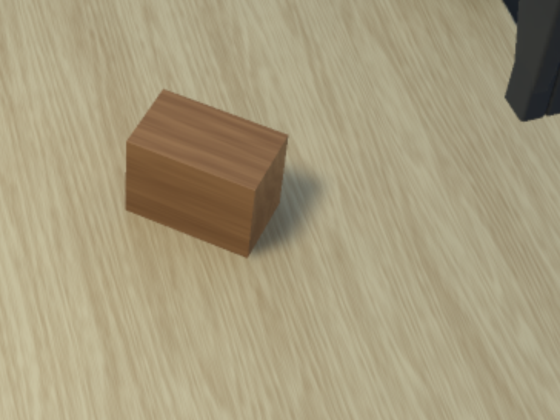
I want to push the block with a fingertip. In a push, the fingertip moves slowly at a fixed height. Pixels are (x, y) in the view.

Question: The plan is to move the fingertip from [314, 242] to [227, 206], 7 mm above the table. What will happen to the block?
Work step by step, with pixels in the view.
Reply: In the view, it goes mostly left.
The center of mass is at [205, 173]. Projected to the push's height, it's at [203, 196].
The push's line passes through the center of mass.
Pushing left, through the center of mass, slides it with almost no turn.
Answer: It slides along with almost no turn.
